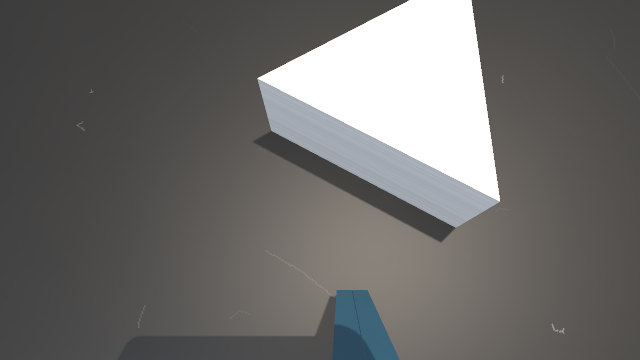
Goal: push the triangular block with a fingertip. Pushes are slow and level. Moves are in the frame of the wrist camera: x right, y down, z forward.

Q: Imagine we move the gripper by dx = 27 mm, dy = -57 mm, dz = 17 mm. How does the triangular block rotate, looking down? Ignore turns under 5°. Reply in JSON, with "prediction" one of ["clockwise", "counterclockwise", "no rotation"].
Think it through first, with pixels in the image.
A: The push goes from (351, 308) to (425, 132).
In the image, it goes mostly up.
The center of mass is at (396, 106). Projected to the push's height, it's at (389, 123).
The push's line passes right of the center of mass.
Pushing up, right of the center of mass, turns it counterclockwise.
Answer: {"prediction": "counterclockwise"}
